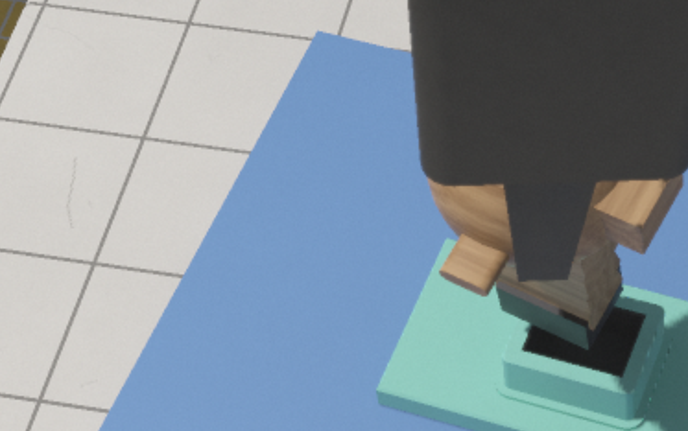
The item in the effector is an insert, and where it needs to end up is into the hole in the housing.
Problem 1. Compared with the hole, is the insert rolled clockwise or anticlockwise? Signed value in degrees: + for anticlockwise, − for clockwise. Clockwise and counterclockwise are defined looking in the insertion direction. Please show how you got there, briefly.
Across its bottom, its midline runs from [521, 283] to [604, 321]
Matched to the hole, that would run from [518, 290] to [607, 314]
So it's rolled about 10° clockwise
Final answer: -10

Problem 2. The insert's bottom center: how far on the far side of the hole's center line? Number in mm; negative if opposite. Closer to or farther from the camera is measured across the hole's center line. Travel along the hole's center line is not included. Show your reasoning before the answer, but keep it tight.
Bottom at [562, 302], hole at [584, 332]
Gap along the axis ≈ 9.1 mm
Pushed straight in, it lands at [563, 325]
Its miss has a component of 7.1 px further from the camera
Scale that way ≈ 3.58 px/mm
Offset = 7.1 / 3.58 = 2.0 mm
Final answer: 2.0

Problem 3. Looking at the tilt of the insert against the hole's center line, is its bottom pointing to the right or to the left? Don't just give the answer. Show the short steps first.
Bottom at [562, 302]
10 mm back along its center line: [559, 283]
If it were straight, that would be at [562, 275]
The difference has a component of 3.1 px to the left
At about 4.54 px/mm, that's 3.1 / 4.54 = 0.7 mm
Its tail end leans asin(0.7 / 10) = 4° that way, so its bottom points to the right
Final answer: right

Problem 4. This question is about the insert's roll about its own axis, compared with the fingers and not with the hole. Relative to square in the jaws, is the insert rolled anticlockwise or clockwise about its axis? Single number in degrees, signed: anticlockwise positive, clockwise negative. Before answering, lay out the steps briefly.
Across its bottom, its midline runs from [521, 283] to [604, 321]
Square in the fingers, that would run from [516, 306] to [609, 298]
So it's rolled about 32° clockwise
Final answer: -32

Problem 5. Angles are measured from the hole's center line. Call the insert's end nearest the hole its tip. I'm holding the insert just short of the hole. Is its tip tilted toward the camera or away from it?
Away from the camera.

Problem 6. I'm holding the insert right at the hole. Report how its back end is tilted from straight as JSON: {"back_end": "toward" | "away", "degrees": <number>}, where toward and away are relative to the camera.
{"back_end": "toward", "degrees": 10}

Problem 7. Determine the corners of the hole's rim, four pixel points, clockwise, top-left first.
[548, 290], [643, 315], [620, 375], [524, 349]

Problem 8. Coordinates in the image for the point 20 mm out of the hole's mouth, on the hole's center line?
[583, 280]

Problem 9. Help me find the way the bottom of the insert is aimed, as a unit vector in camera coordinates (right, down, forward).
[0.08, 0.37, 0.93]

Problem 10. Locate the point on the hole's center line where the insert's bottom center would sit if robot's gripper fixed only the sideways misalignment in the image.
[583, 309]
